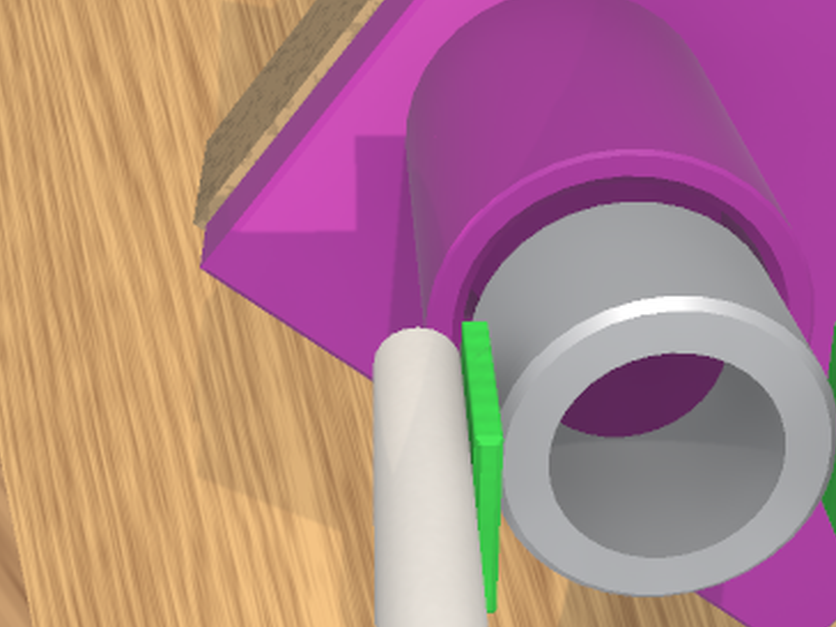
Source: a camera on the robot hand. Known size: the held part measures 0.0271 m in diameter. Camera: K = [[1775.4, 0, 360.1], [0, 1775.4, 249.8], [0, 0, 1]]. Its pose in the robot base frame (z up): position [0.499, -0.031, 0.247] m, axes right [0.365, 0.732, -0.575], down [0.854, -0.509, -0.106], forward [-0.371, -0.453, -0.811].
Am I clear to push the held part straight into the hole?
Yes. It's lined up and straight, so push it straight in.

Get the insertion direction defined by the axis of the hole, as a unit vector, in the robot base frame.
[-0.71, -0.20, -0.68]

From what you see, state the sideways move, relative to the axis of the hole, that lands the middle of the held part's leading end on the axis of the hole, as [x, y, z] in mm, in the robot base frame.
[0.1, 0.0, -0.1]

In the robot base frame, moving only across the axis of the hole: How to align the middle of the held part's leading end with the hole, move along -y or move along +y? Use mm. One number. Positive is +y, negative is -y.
0.0

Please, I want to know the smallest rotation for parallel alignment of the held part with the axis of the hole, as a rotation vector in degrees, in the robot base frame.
[1, -1, -1]
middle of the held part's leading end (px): (624, 345)
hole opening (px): (620, 331)
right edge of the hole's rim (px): (773, 285)
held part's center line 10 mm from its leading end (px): (646, 403)
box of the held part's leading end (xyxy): [468, 201, 778, 478]
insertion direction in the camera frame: [-0.02, -0.43, 0.90]
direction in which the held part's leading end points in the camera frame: [-0.04, -0.42, 0.91]
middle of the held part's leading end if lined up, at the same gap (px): (625, 346)
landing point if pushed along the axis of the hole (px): (619, 330)
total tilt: 1.8°
